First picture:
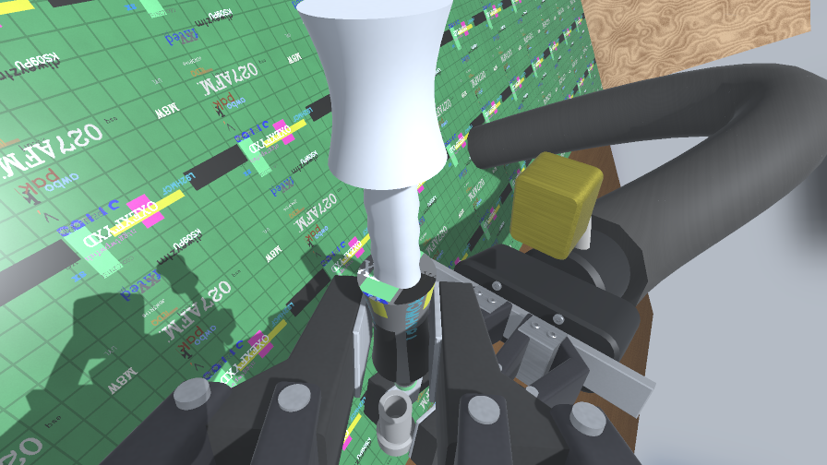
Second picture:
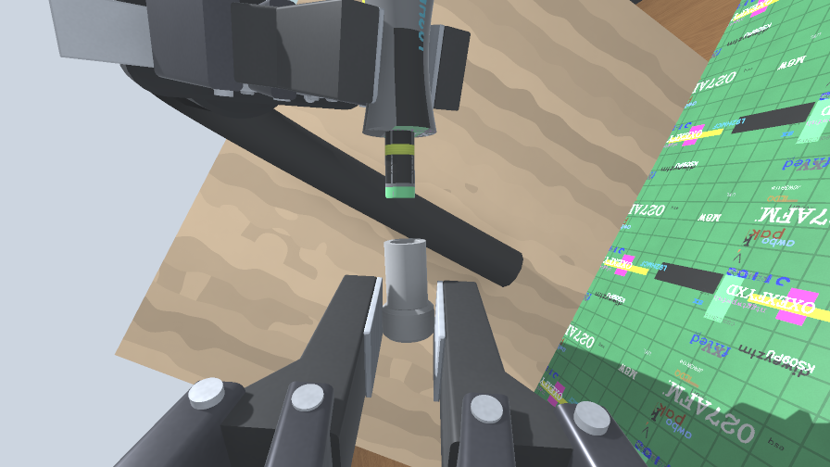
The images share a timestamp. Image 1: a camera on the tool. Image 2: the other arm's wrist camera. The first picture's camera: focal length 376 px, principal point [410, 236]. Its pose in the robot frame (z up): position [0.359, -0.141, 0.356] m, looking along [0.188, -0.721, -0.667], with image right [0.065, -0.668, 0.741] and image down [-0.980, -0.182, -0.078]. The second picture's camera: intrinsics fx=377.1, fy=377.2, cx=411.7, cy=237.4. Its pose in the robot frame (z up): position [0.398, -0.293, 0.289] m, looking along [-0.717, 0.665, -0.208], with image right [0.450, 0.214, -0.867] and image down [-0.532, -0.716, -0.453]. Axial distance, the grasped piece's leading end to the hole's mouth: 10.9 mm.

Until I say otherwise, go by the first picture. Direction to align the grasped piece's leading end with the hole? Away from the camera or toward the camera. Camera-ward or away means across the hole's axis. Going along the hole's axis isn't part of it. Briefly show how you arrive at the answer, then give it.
The first picture: tip at [405, 380], hole at [395, 406]
The second picture: tip at [400, 197], hole at [404, 241]
Let g be the gap along the axis, d the offset away from the first picture's camera, and s the offset to the right in the first picture
s ≈ 3.2 mm
In the first picture it looks 6.8 mm out along the axis: 0.41 g + 0.91 d - 0.03 s = 6.8
In the second picture it looks 10.2 mm out along the axis: 0.99 g - 0.11 d - 0.1 s = 10.2
Solving: g = 10.9 mm, d = 2.7 mm
=> Toward
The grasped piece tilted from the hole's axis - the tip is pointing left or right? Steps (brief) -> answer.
Tip at [405, 380]
50 mm back along its center line: [396, 261]
If it were straight, that would be at [406, 261]
The difference has a component of 10.0 px left
At about 4.82 px/mm, that's 10.0 / 4.82 = 2.1 mm
Its back end leans asin(2.1 / 50) = 2° that way, so its tip points right
=> Right
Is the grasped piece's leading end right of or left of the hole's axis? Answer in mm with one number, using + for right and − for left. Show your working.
Tip at [405, 380], hole at [395, 406]
Gap along the axis ≈ 10.9 mm
Pushed straight in, it lands at [405, 397]
Its miss has a component of 10.4 px right
Scale that way ≈ 3.2 px/mm
Offset = 10.4 / 3.2 = 3.2 mm
=> 3.2
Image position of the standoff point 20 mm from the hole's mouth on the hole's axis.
[394, 373]
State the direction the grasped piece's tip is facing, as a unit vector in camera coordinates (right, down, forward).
[0.03, 0.75, 0.66]
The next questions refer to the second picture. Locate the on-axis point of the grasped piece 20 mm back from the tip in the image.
[399, 109]
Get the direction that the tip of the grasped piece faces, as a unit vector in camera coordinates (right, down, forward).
[0.01, 0.99, 0.11]
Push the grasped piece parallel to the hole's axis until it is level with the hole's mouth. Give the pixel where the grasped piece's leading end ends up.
[402, 244]
